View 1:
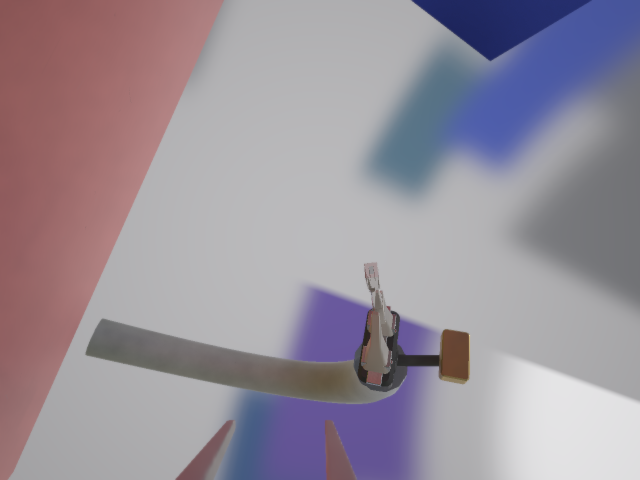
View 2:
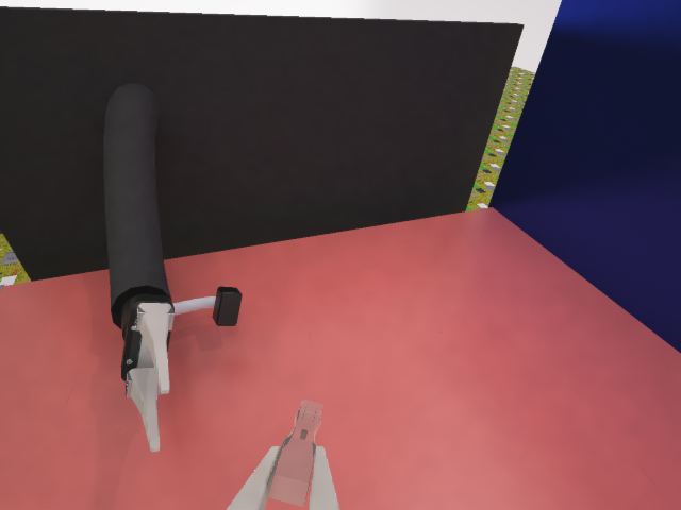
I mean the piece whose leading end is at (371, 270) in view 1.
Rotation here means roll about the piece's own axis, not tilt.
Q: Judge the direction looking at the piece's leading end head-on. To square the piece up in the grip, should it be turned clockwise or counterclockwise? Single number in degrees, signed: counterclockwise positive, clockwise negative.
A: -14
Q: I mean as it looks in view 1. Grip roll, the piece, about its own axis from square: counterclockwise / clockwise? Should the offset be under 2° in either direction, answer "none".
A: counterclockwise
